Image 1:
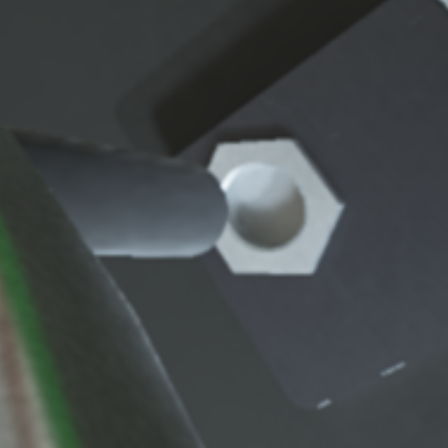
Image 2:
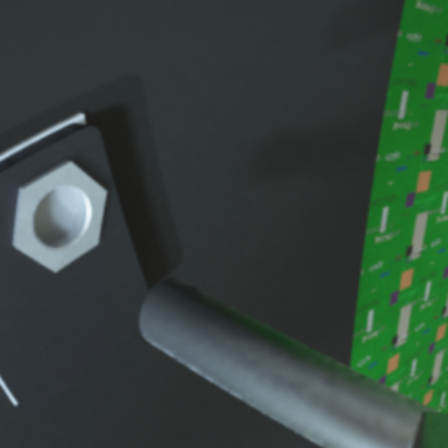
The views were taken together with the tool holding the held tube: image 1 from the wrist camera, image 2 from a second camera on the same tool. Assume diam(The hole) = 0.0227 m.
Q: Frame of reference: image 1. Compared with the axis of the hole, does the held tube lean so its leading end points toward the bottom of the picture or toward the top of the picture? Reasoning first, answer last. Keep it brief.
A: Leading end at [183, 207]
30 mm back along its center line: [114, 200]
If it were straight, that would be at [111, 221]
The difference has a component of 19.5 px toward the top of the picture
At about 5.53 px/mm, that's 19.5 / 5.53 = 3.5 mm
Its rear end leans asin(3.5 / 30) = 7° that way, so its leading end points toward the bottom of the picture
Final answer: Down
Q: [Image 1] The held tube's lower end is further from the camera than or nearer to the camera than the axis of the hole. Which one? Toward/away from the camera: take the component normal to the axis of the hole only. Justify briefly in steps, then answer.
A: Image 1: leading end at [183, 207], hole at [261, 206]
Image 2: leading end at [165, 311], hole at [61, 218]
Let g be the gap along the axis, d the offset away from image 1's camera, and s the offset downward in image 1
s ≈ -3.4 mm
In image 1 it looks 15.4 mm out along the axis: 0.37 g + 0.93 d + 0.02 s = 15.4
In image 2 it looks 40.1 mm out along the axis: 0.45 g - 0.53 d - 0.72 s = 40.1
Solving: g = 70.3 mm, d = -11.3 mm
Final answer: Nearer
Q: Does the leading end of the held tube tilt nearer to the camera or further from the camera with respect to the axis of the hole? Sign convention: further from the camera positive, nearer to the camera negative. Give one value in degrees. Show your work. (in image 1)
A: If it were straight, the held tube would be seen about 26° from end-on
It's seen about 24° from end-on
Its rear end leans 26 - 24 = 2° nearer to the camera, so its leading end points further from the camera
Final answer: 2
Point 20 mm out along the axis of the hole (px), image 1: [232, 213]
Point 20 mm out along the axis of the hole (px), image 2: [82, 231]
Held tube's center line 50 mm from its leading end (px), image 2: [298, 386]
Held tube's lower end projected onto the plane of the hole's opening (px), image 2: [70, 246]
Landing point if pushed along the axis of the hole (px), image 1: [298, 186]
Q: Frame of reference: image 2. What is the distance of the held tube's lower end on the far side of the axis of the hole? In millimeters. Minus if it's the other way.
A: 9.8
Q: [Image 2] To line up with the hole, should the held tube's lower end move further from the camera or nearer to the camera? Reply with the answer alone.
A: Nearer
